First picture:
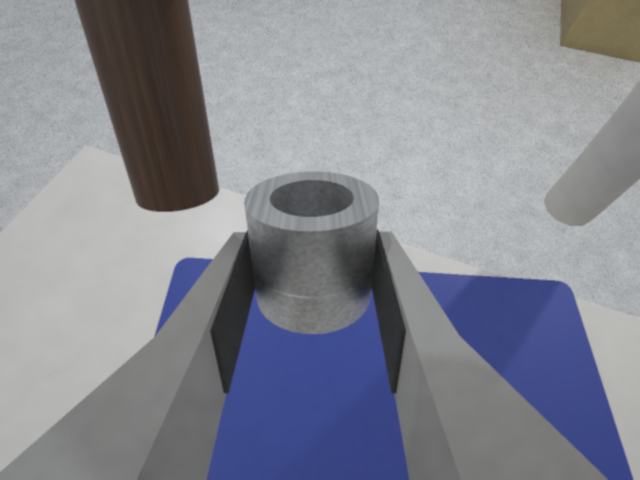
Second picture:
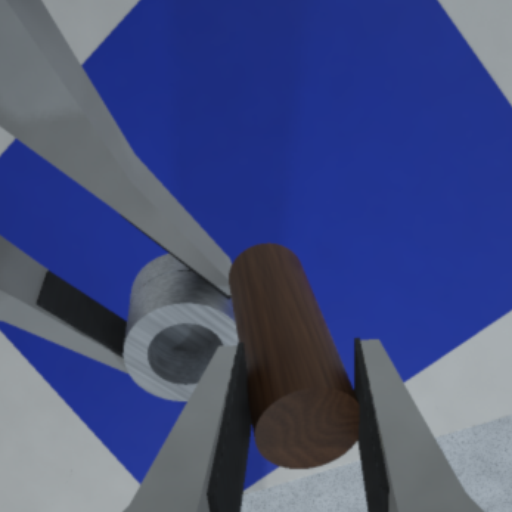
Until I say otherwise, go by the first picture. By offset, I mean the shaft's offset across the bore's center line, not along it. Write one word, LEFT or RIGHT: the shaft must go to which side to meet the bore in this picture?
RIGHT
